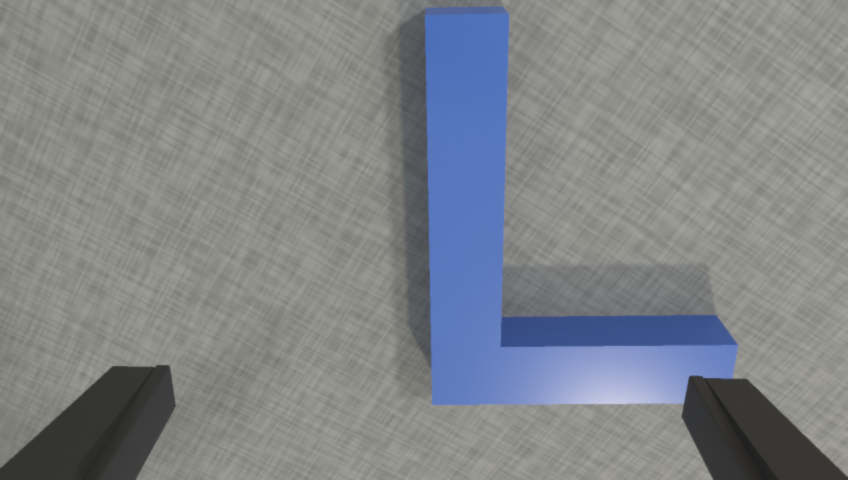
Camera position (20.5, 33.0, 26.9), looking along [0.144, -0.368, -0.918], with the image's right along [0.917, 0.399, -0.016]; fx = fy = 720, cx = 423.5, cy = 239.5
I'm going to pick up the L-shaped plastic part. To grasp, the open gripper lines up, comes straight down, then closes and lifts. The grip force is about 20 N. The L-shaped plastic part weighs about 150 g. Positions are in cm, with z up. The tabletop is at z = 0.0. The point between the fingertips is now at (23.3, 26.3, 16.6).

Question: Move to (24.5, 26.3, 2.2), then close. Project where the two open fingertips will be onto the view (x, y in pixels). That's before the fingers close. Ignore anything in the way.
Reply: (341, 162) and (585, 167)

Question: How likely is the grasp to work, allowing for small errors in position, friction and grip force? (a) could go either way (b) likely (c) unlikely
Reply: a
